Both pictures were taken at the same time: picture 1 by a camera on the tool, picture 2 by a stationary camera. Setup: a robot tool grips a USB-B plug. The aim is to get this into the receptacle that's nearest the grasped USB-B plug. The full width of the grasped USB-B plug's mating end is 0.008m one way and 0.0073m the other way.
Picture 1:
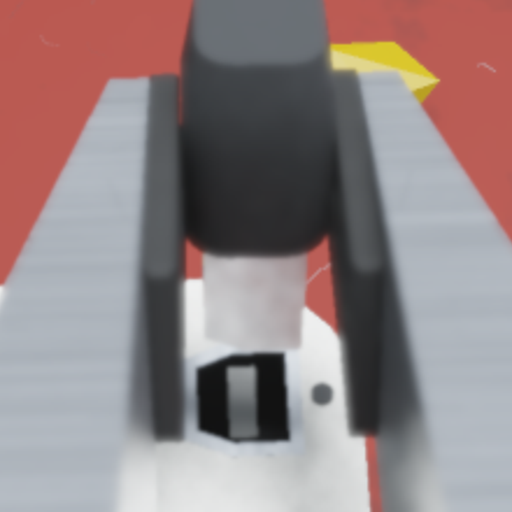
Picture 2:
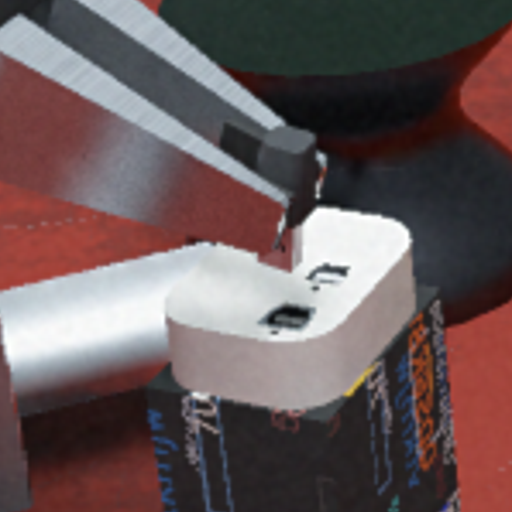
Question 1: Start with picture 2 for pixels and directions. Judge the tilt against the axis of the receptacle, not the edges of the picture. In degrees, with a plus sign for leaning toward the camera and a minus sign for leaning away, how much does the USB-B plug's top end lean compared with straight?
+7°
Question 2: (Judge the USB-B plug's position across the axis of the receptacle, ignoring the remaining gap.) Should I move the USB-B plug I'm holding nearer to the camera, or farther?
I should move it farther.
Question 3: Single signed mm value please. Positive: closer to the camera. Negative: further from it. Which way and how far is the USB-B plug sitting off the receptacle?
0.9
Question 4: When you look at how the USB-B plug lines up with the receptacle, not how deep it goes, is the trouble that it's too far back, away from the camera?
No
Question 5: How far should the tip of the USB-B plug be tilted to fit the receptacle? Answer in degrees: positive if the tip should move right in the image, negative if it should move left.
+8°
